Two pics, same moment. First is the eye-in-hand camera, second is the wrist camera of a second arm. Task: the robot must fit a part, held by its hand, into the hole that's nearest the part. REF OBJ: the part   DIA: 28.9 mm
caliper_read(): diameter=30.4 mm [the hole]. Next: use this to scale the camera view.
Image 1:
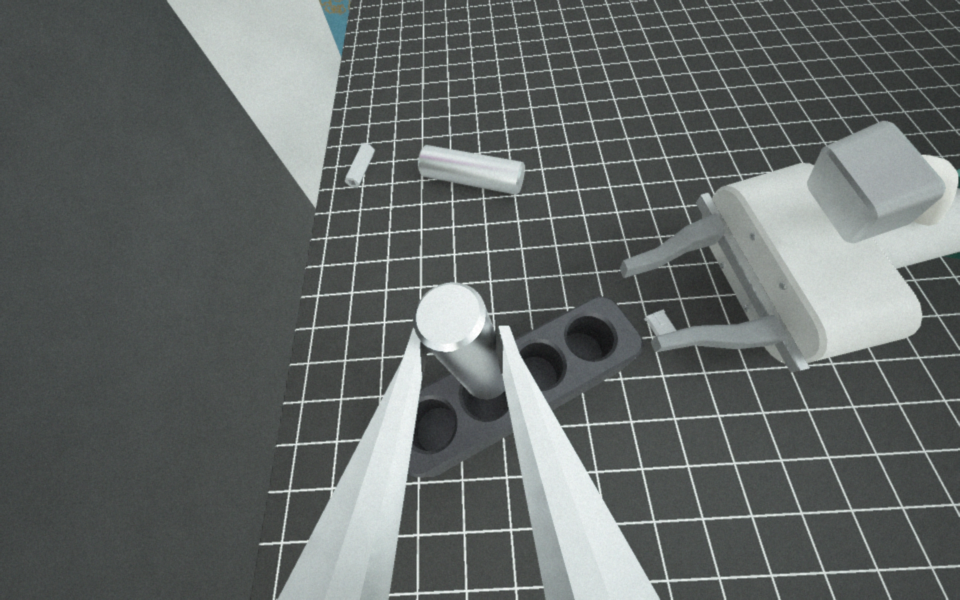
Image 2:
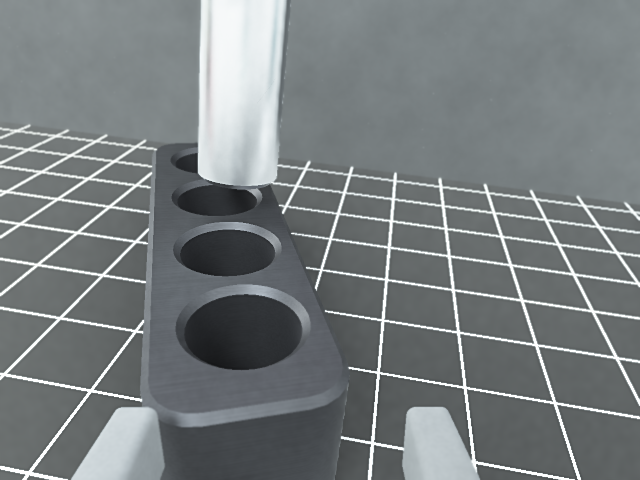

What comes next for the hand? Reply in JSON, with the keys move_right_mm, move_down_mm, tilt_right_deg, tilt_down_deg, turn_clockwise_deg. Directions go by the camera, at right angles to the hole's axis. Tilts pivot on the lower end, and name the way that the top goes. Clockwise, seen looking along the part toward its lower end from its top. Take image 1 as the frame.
{"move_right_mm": -1.3, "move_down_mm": 8.6, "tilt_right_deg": 6, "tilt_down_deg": 1, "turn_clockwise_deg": 0}
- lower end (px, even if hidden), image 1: [487, 376]
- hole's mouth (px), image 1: [486, 393]
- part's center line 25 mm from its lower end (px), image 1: [480, 364]
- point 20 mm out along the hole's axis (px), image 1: [484, 386]
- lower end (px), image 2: [237, 178]
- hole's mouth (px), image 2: [217, 195]
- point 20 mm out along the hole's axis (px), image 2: [216, 146]
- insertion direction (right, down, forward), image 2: [-0.08, 0.87, 0.49]
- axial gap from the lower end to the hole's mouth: 9.1 mm
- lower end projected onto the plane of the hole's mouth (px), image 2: [237, 200]
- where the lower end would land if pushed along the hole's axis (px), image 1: [487, 379]
